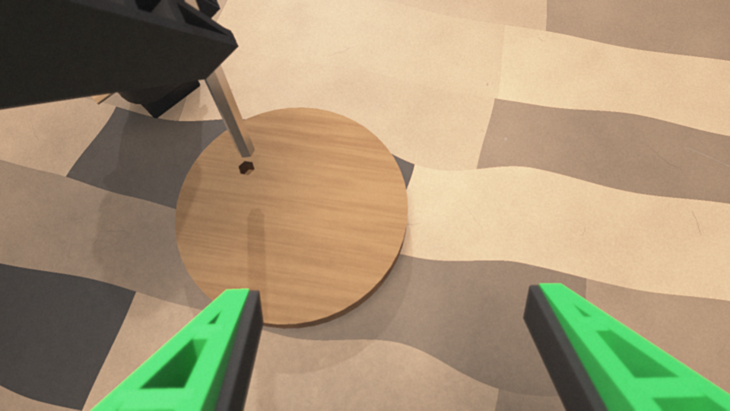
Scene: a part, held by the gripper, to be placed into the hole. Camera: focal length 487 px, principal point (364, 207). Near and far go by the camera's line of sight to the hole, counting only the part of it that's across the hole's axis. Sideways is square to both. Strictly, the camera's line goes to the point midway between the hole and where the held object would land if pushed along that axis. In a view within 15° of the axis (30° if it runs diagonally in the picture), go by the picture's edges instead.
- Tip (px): (246, 151)
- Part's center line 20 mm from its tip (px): (230, 114)
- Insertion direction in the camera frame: [0.03, 0.38, 0.92]
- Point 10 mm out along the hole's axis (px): (238, 154)
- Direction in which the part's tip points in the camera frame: [0.01, 0.42, 0.91]
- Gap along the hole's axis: 12 mm
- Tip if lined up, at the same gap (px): (237, 151)
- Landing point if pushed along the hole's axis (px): (255, 167)
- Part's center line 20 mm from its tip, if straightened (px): (228, 117)

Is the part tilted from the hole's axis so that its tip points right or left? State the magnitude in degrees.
2° left

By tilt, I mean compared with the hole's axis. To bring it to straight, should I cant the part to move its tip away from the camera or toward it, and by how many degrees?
Tip away from the camera, 2°

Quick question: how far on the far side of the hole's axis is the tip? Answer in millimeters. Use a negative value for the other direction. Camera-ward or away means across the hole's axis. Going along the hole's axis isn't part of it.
-2

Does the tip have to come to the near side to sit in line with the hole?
No

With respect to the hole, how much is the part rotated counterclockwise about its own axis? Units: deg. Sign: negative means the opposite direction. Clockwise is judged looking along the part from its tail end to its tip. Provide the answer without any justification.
19

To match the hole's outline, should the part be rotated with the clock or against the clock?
with
